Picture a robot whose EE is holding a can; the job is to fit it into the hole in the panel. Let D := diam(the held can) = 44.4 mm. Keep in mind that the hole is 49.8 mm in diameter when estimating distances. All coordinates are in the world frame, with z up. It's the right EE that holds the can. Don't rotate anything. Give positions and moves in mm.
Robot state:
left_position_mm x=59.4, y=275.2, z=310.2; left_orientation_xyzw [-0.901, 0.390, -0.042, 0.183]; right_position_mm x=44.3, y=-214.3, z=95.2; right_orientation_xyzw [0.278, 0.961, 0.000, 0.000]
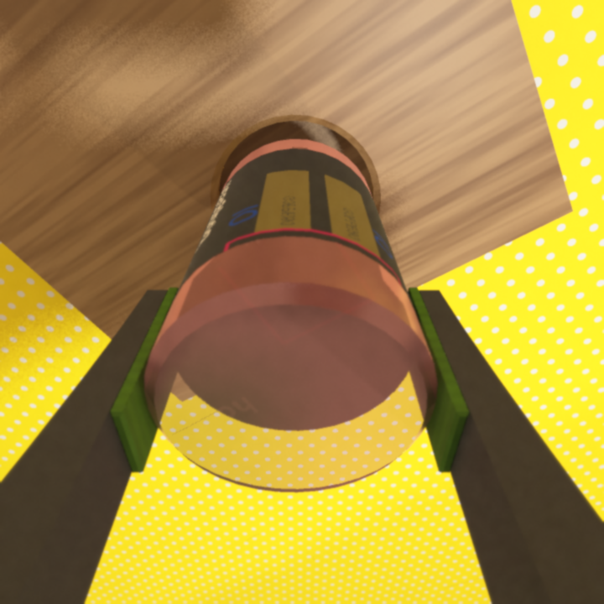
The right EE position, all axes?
x=44.3, y=-214.3, z=95.2

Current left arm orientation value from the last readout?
[-0.901, 0.390, -0.042, 0.183]
